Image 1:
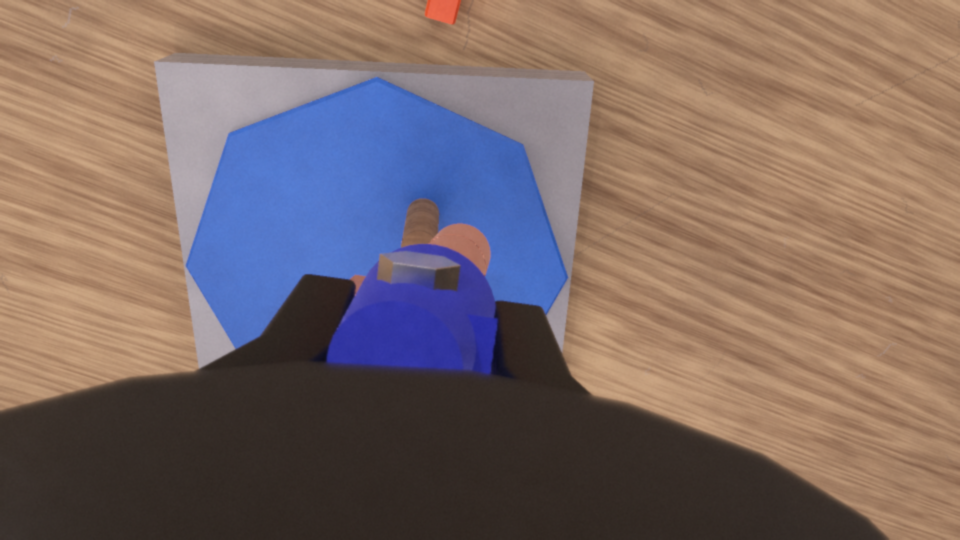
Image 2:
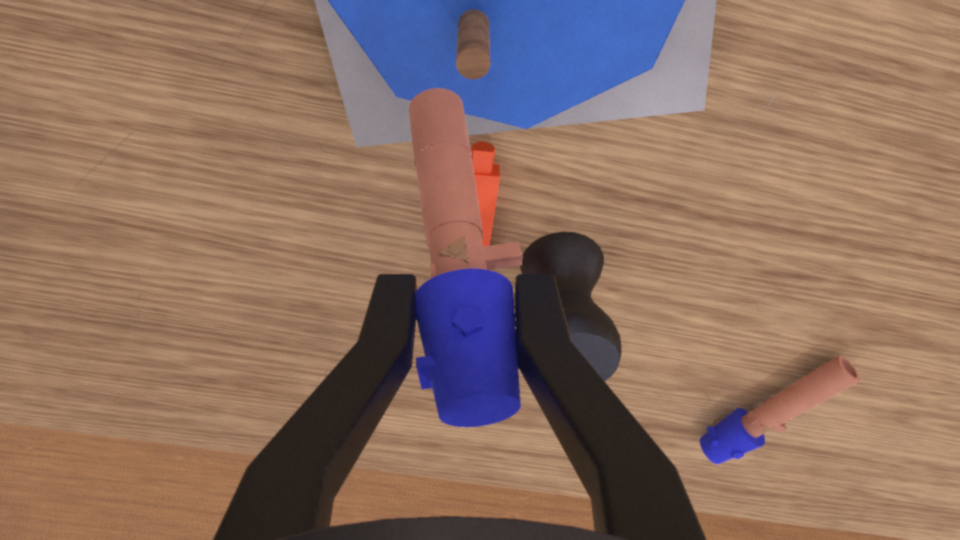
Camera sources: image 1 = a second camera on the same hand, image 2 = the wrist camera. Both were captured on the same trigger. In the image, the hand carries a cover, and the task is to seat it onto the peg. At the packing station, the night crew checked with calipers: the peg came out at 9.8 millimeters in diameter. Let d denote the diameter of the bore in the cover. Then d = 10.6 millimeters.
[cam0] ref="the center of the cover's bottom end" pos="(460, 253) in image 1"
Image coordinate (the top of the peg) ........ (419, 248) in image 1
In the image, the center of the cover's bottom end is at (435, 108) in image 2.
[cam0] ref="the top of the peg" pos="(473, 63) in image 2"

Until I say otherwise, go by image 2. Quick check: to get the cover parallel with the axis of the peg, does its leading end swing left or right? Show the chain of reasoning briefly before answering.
Leading end at (435, 108)
50 mm back along its center line: (457, 257)
If it were straight, that would be at (425, 223)
The difference has a component of 33.5 px right
At about 4.37 px/mm, that's 33.5 / 4.37 = 7.7 mm
Its tail end leans asin(7.7 / 50) = 9° that way, so its leading end points left
=> Right
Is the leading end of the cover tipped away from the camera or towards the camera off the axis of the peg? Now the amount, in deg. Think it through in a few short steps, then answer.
If it were straight, the cover would be seen about 30° from end-on
It's seen about 44° from end-on
Its tail end leans 44 - 30 = 14° away from the camera, so its leading end points towards the camera
=> 14° towards
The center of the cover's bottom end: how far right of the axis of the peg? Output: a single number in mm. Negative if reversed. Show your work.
Leading end at (435, 108), peg at (473, 63)
Gap along the axis ≈ 13.9 mm
Pushed straight on, it lands at (438, 84)
Its miss has a component of 33.8 px left
Scale that way ≈ 3.49 px/mm
Offset = 33.8 / 3.49 = 9.7 mm
=> -9.7
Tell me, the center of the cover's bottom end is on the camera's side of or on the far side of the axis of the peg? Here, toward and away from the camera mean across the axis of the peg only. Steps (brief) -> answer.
Image 2: leading end at (435, 108), peg at (473, 63)
Image 1: leading end at (460, 253), peg at (419, 248)
Let g be the gap along the axis, d the offset away from image 2's camera, and s the offset to the right in image 2
s ≈ -9.7 mm
In image 2 it looks 12.0 mm out along the axis: 0.44 g + 0.9 d + 0.05 s = 12.0
In image 1 it looks 0.1 mm out along the axis: 0.4 g - 0.91 d - 0.09 s = 0.1
Solving: g = 14.0 mm, d = 7.0 mm
=> Far side
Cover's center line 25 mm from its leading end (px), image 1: (449, 272)
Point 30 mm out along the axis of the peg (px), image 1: (412, 300)
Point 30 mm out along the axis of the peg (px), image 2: (472, 118)
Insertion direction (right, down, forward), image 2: [0.00, -0.68, 0.73]
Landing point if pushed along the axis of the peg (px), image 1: (460, 232)
